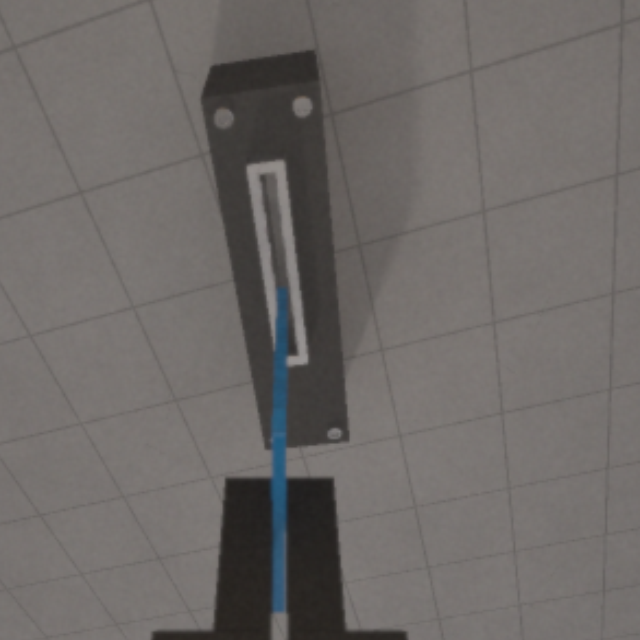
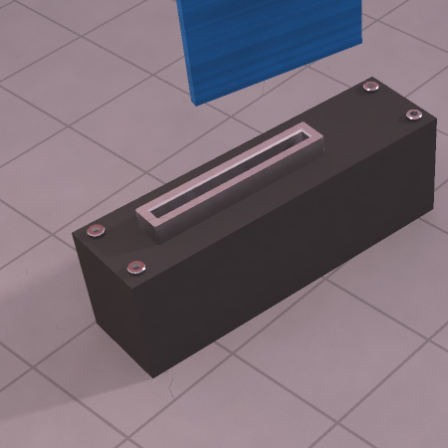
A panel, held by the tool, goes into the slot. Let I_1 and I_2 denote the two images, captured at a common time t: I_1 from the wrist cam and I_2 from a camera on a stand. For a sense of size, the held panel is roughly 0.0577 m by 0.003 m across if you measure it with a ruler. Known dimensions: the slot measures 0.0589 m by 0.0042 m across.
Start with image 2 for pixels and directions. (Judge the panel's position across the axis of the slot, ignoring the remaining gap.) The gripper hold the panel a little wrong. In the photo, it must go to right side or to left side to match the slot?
Left side
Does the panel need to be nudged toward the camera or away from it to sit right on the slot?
Toward it
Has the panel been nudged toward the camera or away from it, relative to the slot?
Away from it
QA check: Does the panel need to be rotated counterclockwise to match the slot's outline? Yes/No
Yes
